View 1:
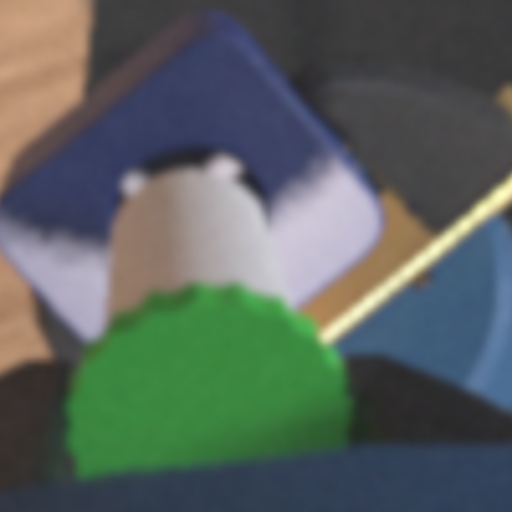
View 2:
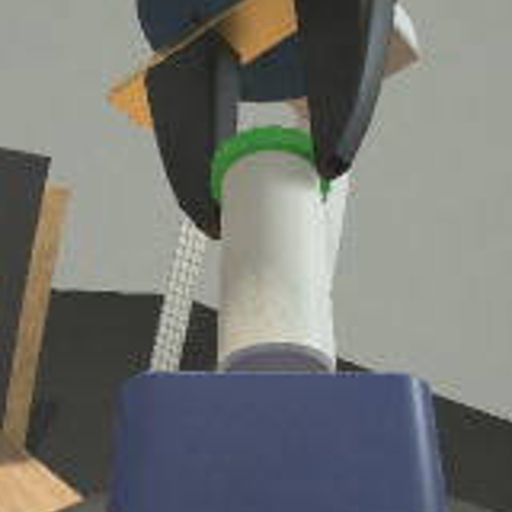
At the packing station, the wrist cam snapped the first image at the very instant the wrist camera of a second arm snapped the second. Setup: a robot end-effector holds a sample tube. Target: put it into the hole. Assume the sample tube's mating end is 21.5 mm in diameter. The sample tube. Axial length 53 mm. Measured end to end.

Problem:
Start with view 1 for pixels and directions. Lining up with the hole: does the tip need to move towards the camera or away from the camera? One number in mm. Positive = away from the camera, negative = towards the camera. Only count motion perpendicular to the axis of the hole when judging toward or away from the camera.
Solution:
1
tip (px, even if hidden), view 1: (190, 242)
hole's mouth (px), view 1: (188, 222)
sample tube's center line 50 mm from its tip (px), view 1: (208, 414)
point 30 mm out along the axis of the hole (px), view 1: (196, 300)
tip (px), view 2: (276, 378)
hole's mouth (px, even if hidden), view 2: (274, 433)
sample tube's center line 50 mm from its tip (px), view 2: (271, 179)
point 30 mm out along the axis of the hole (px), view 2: (271, 291)
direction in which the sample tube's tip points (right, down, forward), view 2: [0.00, 0.73, -0.69]
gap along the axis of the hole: 11 mm
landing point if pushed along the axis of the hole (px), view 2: (277, 434)
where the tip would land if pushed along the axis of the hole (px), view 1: (187, 216)
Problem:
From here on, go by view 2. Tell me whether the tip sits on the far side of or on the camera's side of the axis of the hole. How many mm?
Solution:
far side, 1 mm
